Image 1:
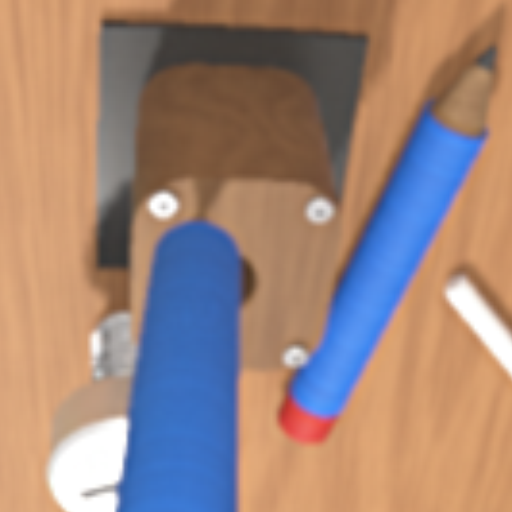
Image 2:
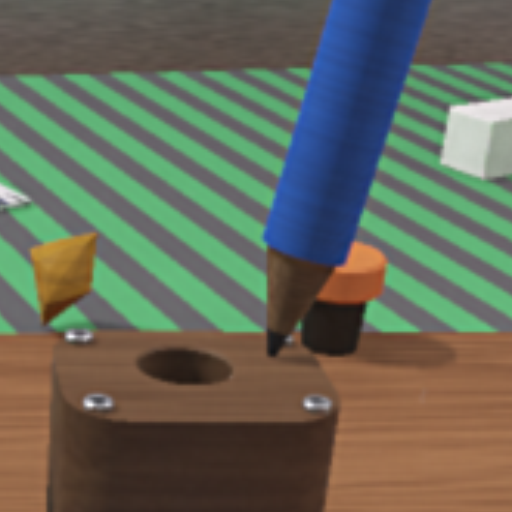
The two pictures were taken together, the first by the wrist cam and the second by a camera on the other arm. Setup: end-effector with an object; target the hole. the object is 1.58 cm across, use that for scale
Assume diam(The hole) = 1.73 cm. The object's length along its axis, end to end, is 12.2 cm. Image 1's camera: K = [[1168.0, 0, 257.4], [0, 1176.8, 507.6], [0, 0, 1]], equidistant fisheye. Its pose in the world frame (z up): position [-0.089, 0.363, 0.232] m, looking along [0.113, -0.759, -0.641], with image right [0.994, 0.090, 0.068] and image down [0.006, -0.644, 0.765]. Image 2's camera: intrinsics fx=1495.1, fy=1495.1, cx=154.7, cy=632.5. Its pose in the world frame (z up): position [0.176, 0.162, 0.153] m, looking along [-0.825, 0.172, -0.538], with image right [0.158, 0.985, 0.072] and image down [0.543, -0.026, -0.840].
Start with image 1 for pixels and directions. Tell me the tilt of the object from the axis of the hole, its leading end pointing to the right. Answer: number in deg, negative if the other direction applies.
3
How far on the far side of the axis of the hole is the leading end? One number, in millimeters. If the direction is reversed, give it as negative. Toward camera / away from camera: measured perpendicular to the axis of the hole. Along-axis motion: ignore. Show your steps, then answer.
Image 1: leading end at (200, 216), hole at (213, 284)
Image 2: leading end at (271, 356), hole at (185, 364)
Let g be the gap along the axis, d the offset away from image 1's camera, and s the offset to the right in image 1
s ≈ -1.8 mm
In image 1 it looks -13.1 mm out along the axis: 0.63 g + 0.78 d = -13.1
In image 2 it looks 3.0 mm out along the axis: 0.92 g - 0.12 d - 0.36 s = 3.0
Solving: g = 0.3 mm, d = -17.1 mm
Answer: -17.1
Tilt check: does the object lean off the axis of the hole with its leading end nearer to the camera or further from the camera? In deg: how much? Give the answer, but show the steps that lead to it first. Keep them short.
Leading end at (200, 216)
50 mm back along its center line: (189, 347)
If it were straight, that would be at (211, 400)
The difference has a component of 49.5 px nearer to the camera
At about 4.64 px/mm, that's 49.5 / 4.64 = 10.7 mm
Its back end leans asin(10.7 / 50) = 12° that way, so its leading end points further from the camera
Answer: Further, 12°
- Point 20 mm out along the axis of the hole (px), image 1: (218, 351)
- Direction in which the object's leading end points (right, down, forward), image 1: [-0.01, -0.61, 0.79]
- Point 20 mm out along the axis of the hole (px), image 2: (195, 257)
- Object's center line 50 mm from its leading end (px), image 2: (357, 78)
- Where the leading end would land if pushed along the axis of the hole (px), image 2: (271, 357)
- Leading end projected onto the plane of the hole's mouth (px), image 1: (200, 215)
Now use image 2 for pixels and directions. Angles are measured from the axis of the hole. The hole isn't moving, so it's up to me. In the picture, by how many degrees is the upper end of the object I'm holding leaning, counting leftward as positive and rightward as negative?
-10°
